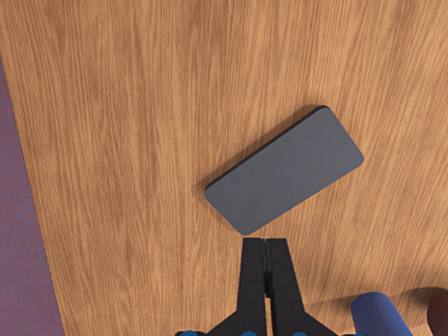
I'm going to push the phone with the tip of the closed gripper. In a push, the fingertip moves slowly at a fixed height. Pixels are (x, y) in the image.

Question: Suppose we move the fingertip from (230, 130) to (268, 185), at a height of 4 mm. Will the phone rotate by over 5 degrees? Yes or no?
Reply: Yes

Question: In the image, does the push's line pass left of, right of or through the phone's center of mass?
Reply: Left of it

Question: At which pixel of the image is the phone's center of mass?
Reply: (281, 175)

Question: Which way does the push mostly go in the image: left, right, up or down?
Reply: down
